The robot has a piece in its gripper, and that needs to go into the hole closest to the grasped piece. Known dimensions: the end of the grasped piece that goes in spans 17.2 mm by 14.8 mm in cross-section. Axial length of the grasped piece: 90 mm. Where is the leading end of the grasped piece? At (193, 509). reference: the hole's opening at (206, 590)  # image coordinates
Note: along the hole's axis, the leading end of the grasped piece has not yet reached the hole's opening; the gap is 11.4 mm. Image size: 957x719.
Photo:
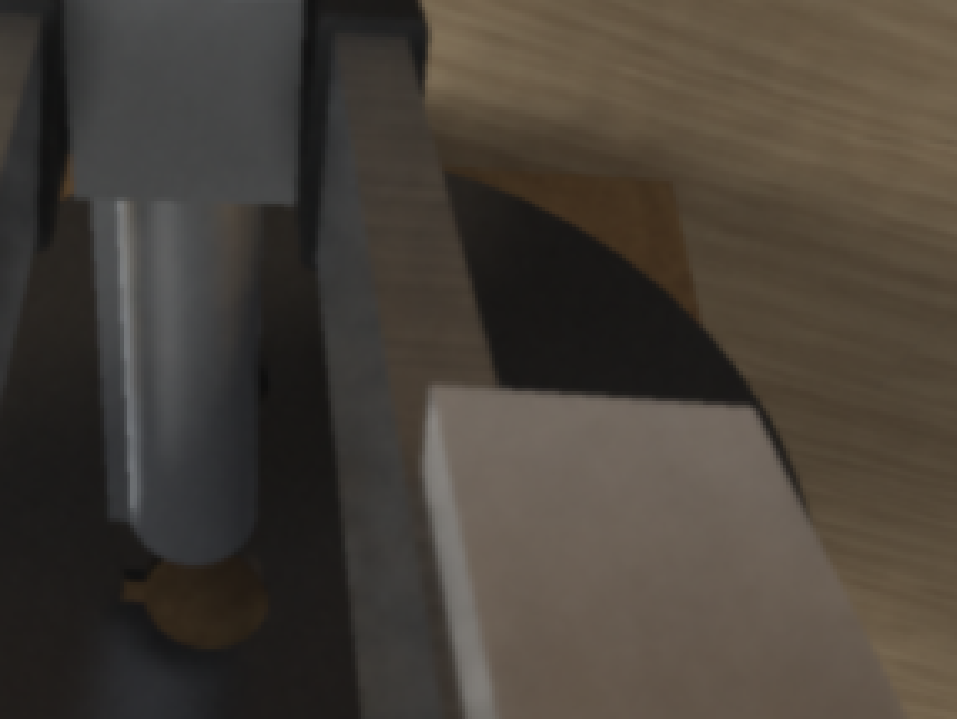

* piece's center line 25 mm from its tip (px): (191, 373)
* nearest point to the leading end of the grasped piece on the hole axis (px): (211, 535)
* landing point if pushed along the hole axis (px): (189, 565)
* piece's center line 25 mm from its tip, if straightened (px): (203, 376)
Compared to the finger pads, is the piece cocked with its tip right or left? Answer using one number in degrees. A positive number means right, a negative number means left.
3
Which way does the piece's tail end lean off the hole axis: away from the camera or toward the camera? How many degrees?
0°
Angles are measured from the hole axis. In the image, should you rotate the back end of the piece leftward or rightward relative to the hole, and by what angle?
Rightward, 3°
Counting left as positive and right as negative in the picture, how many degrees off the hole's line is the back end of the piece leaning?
3°
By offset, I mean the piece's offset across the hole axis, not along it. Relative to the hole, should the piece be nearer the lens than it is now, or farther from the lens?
Nearer
